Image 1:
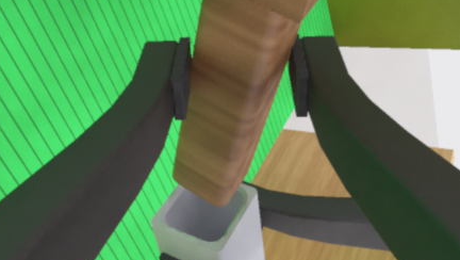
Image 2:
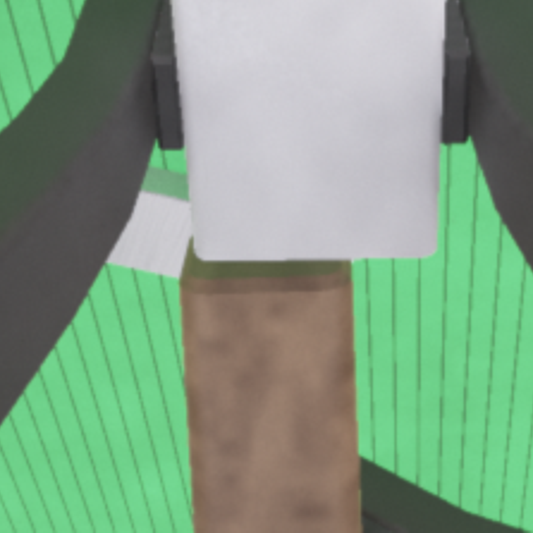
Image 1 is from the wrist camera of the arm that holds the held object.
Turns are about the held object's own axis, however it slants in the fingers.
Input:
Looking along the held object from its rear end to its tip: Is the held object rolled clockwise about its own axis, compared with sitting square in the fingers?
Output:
yes
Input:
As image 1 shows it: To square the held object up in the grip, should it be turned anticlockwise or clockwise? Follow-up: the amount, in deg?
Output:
anticlockwise, 29°
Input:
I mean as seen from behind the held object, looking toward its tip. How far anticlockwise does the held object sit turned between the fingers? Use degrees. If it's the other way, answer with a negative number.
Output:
-29
